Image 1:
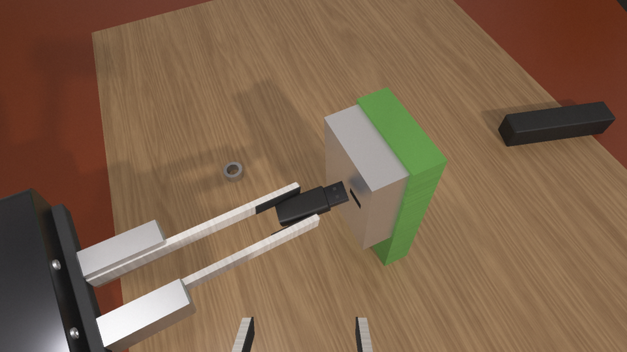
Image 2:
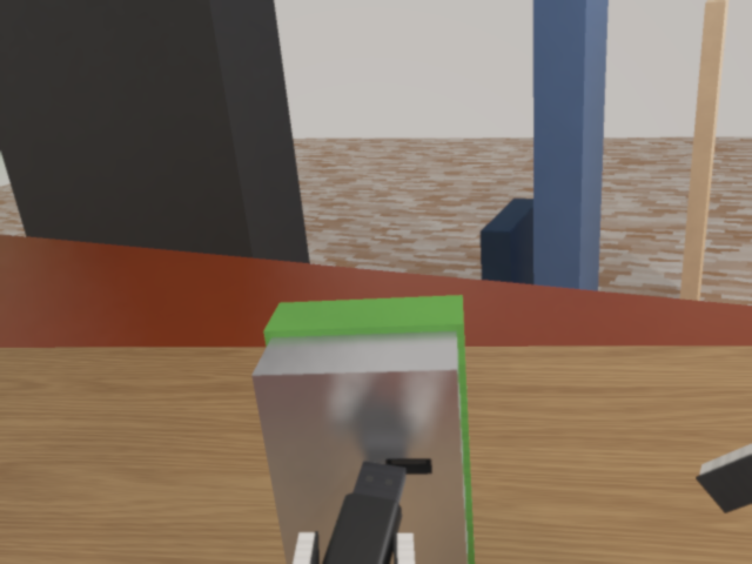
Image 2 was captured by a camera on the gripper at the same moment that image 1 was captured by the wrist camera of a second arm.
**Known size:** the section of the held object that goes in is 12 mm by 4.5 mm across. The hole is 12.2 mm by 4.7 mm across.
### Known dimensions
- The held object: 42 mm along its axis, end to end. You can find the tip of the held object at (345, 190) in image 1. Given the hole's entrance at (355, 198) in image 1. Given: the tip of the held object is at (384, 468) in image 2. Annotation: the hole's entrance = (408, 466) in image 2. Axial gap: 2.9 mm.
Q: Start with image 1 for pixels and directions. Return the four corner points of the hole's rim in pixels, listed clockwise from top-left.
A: (350, 188), (360, 204), (360, 208), (350, 192)

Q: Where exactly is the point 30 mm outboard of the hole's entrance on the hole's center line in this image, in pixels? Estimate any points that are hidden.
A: (308, 219)

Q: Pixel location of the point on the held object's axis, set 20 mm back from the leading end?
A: (313, 202)

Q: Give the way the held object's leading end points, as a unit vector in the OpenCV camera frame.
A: [0.93, -0.36, -0.09]

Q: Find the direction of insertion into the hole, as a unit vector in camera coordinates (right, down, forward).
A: [0.90, -0.38, 0.19]

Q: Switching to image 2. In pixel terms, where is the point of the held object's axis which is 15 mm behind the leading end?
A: (370, 515)

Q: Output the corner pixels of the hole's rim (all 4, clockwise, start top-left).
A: (386, 459), (430, 459), (431, 473), (387, 473)

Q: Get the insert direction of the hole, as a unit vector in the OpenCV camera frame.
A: [0.11, -0.38, 0.92]

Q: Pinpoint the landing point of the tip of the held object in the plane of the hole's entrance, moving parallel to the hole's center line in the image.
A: (385, 462)

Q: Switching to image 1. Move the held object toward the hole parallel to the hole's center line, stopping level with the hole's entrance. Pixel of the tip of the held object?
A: (350, 188)

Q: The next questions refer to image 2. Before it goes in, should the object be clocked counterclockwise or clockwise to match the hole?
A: counterclockwise

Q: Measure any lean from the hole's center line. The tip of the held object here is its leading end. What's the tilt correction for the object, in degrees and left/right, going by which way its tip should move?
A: 7.5° left

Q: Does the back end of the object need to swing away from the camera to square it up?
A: No

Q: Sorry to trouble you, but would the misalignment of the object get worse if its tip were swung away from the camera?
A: No
